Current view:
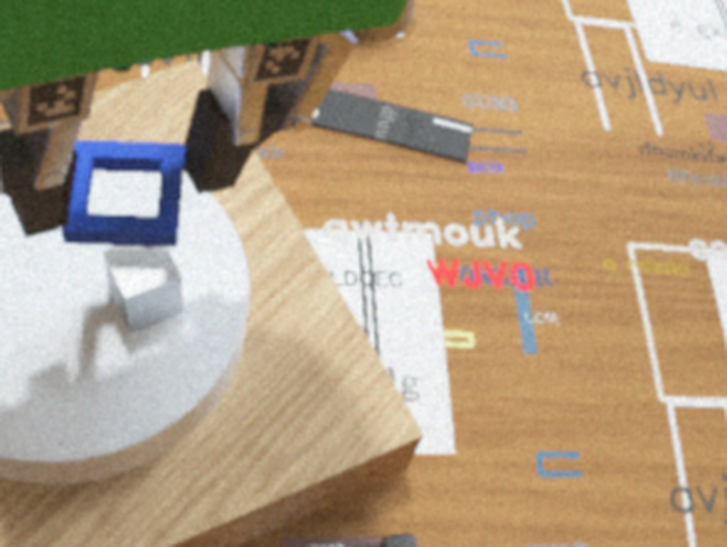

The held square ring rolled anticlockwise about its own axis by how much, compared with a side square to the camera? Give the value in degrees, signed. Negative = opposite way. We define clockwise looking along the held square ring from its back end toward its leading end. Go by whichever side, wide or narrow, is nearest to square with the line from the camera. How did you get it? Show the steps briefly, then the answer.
Across its leading end, its midline runs from (69, 198) to (181, 202)
Square to the camera, that would run from (68, 206) to (181, 194)
So it's rolled about 10° clockwise
Answer: -10
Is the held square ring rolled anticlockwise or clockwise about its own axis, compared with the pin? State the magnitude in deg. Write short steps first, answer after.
Across its leading end, its midline runs from (69, 198) to (181, 202)
Matched to the pin, that would run from (72, 219) to (176, 181)
So it's rolled about 28° clockwise
Answer: 28 deg clockwise
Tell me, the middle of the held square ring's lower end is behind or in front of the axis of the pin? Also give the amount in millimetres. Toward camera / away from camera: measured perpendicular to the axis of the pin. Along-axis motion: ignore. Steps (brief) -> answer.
Leading end at (125, 200), pin at (142, 263)
Gap along the axis ≈ 28.7 mm
Pushed straight on, it lands at (131, 259)
Its miss has a component of 4.4 px away from the viewer
Scale that way ≈ 2.94 px/mm
Offset = 4.4 / 2.94 = 1.5 mm
Answer: 1.5 mm behind
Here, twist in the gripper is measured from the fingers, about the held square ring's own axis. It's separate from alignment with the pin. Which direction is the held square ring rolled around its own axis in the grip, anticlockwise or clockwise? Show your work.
Across its leading end, its midline runs from (69, 198) to (181, 202)
Square in the fingers, that would run from (72, 219) to (176, 181)
So it's rolled about 28° clockwise
Answer: Clockwise
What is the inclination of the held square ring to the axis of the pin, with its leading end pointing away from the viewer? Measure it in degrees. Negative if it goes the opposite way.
0
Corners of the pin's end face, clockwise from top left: (102, 251), (158, 230), (182, 275), (125, 297)
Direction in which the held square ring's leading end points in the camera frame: [-0.01, 0.38, 0.92]
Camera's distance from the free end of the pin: 29.5 cm
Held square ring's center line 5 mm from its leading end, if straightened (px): (123, 188)
